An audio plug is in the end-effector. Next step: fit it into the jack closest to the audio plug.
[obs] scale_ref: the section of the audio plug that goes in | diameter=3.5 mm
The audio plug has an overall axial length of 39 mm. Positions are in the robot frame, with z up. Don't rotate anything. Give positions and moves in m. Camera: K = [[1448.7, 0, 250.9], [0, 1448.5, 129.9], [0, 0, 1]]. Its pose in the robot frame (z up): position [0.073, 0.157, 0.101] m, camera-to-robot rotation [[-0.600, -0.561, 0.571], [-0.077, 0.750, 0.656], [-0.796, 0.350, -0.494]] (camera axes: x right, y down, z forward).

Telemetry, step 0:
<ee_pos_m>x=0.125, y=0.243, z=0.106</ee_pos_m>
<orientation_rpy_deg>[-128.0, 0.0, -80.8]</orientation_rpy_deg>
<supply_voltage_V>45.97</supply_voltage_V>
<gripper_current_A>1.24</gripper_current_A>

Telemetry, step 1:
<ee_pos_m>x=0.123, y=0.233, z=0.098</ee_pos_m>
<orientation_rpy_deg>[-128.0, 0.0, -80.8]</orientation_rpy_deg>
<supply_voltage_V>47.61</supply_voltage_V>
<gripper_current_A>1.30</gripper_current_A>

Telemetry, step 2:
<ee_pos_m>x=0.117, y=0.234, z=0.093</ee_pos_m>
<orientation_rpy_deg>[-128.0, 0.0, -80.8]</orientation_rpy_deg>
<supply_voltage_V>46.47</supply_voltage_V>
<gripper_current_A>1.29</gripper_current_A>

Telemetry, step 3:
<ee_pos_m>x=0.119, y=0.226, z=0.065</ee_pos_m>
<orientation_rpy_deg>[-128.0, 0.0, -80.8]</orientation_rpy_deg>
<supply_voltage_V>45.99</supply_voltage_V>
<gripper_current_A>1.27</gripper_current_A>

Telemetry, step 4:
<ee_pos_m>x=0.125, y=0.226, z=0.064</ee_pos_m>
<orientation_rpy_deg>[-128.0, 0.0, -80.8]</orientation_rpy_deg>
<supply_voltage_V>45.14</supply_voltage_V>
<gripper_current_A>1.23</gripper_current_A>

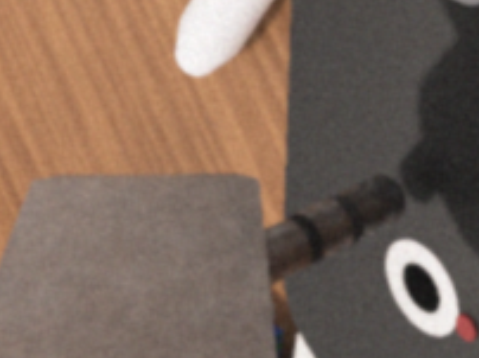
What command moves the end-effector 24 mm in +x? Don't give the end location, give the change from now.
x=0.024, y=0.000, z=0.000

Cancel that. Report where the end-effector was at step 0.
x=0.125, y=0.243, z=0.106

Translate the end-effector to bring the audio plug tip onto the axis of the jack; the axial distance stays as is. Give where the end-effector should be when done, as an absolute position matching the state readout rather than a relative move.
x=0.122, y=0.234, z=0.064
